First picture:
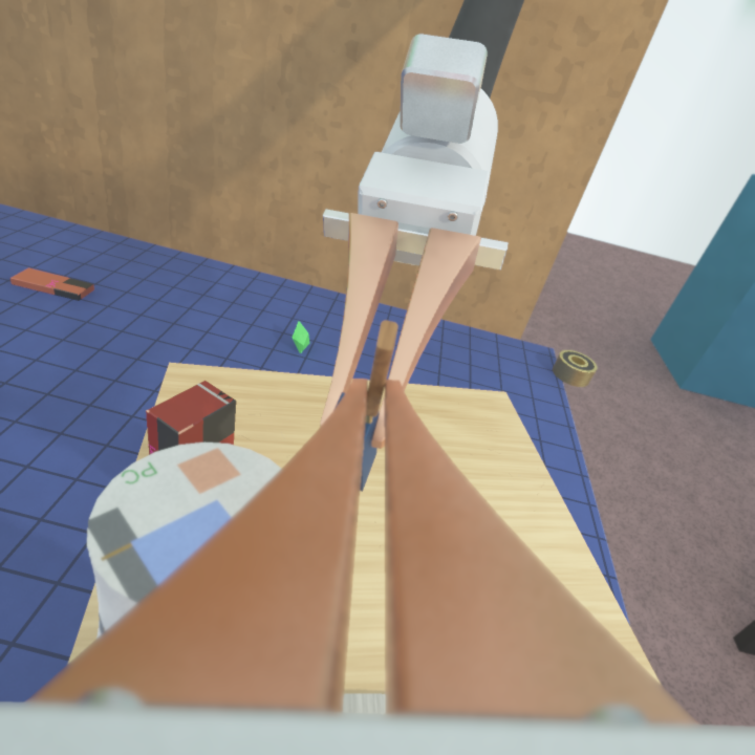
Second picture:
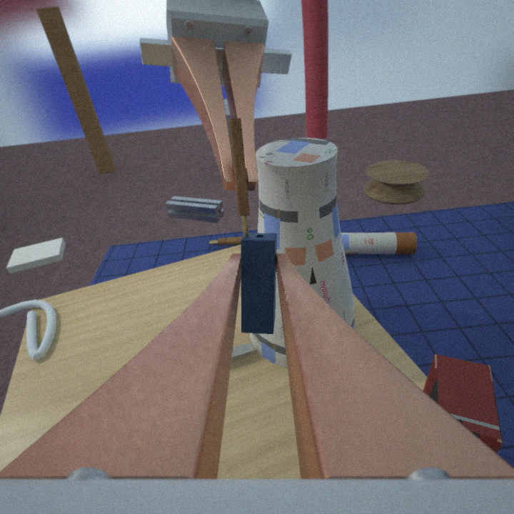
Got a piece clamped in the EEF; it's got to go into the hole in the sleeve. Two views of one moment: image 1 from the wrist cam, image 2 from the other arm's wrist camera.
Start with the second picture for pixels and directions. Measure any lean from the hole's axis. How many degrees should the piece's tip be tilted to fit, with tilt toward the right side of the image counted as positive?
-5°
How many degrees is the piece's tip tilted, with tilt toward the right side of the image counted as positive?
5°
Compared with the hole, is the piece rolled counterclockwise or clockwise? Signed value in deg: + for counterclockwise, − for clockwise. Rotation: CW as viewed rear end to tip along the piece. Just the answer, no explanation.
9
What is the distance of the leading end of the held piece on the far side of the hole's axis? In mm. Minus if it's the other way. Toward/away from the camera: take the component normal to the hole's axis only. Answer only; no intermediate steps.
-2
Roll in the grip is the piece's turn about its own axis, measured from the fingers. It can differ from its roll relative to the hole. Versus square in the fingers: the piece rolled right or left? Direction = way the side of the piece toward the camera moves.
left
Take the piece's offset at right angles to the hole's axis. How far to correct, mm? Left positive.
-6 mm
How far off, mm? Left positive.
6 mm
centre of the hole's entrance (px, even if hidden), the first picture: [351, 418]
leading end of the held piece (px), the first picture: [369, 416]
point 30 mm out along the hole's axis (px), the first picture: [349, 368]
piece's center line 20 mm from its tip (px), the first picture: [376, 386]
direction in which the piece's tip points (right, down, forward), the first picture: [-0.12, 0.53, 0.84]
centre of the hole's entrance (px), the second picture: [259, 236]
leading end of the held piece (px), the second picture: [246, 236]
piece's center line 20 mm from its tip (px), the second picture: [241, 188]
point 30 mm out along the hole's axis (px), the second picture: [260, 164]
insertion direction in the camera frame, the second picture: [-0.01, 0.97, 0.23]
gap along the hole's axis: 0 mm
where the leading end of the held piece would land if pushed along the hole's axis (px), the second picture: [246, 236]
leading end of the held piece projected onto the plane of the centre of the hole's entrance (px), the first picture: [369, 417]
